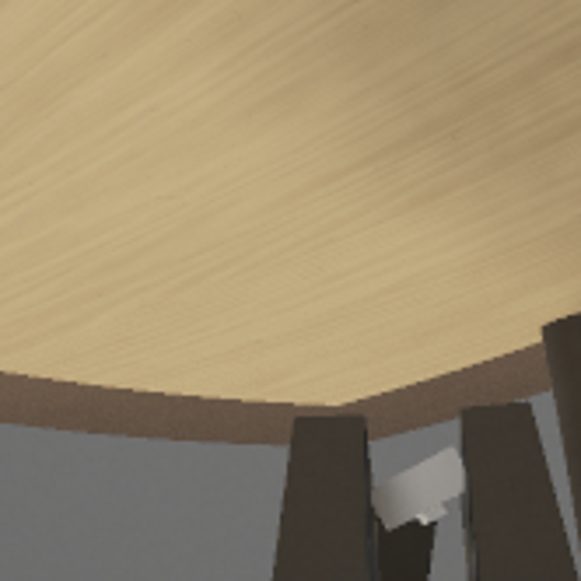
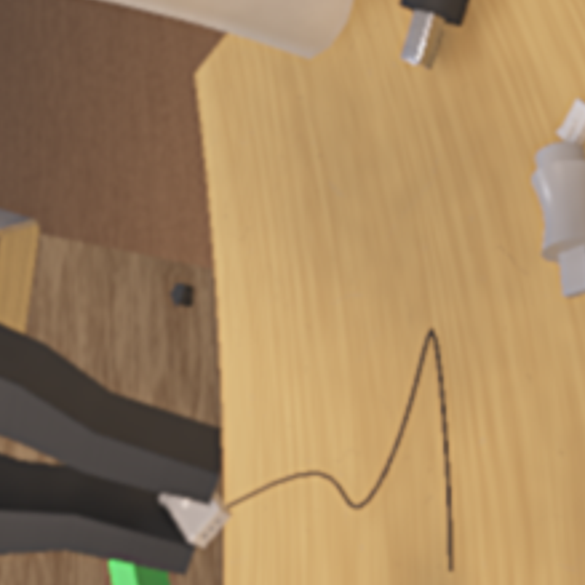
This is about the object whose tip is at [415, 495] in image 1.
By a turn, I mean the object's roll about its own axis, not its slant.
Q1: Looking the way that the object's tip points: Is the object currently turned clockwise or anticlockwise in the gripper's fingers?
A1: Anticlockwise

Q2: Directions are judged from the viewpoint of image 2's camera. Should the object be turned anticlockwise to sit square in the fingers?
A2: Yes

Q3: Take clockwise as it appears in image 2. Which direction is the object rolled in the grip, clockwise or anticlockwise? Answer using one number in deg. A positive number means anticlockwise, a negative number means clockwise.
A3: -26
